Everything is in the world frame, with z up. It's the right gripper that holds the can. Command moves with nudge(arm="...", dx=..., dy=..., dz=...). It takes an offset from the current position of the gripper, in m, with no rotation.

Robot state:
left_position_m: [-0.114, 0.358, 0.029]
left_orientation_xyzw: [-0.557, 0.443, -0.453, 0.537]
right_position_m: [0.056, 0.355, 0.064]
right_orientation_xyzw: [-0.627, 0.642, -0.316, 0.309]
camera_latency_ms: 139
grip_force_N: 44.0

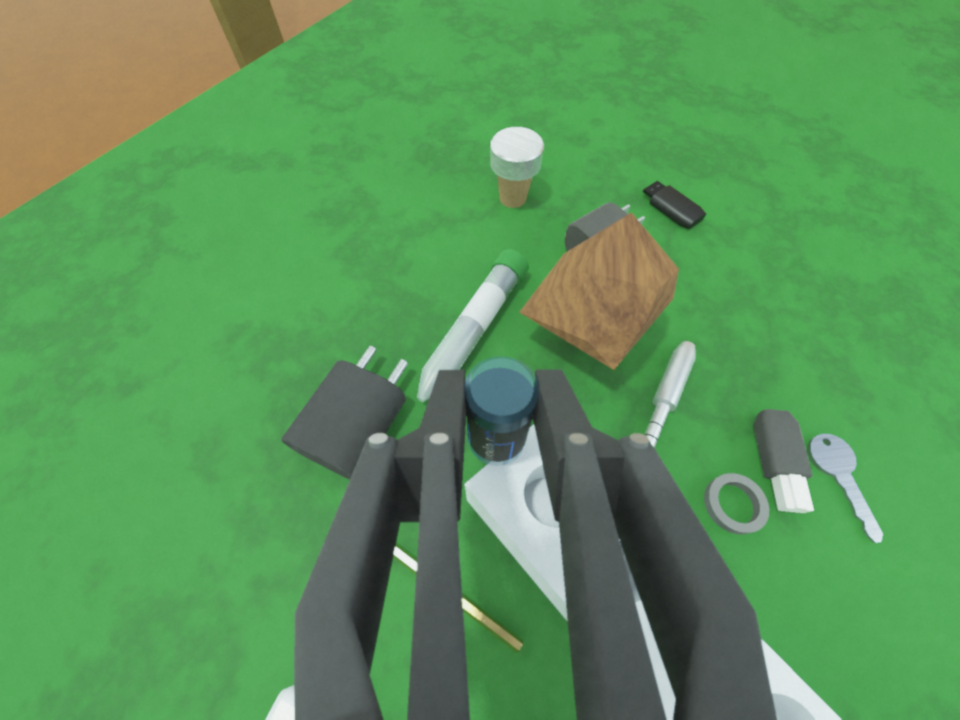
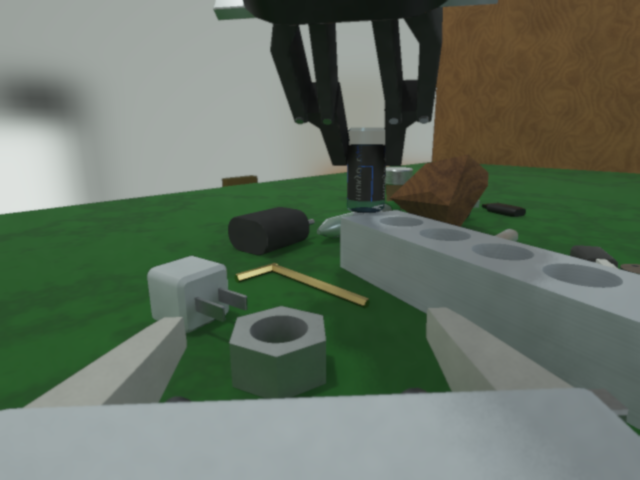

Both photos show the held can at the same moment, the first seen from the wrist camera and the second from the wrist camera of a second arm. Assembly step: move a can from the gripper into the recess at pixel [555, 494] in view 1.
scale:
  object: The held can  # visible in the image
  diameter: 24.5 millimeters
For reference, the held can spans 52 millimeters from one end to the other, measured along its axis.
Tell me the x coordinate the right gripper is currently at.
0.056 m

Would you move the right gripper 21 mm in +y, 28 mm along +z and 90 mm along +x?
nudge(arm="right", dx=0.090, dy=0.021, dz=0.028)
